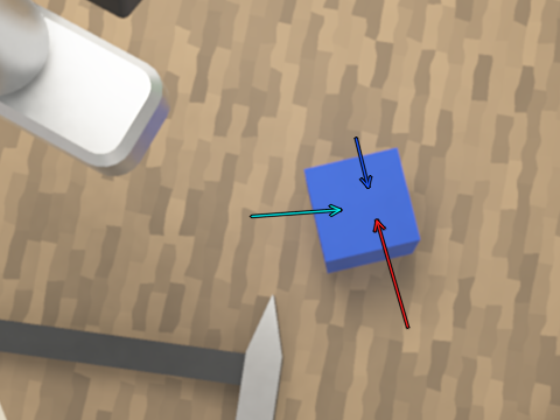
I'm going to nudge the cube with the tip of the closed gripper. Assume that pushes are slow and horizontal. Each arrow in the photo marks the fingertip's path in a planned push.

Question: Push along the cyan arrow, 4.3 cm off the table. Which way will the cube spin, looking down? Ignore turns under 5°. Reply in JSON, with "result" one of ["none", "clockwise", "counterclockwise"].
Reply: {"result": "none"}
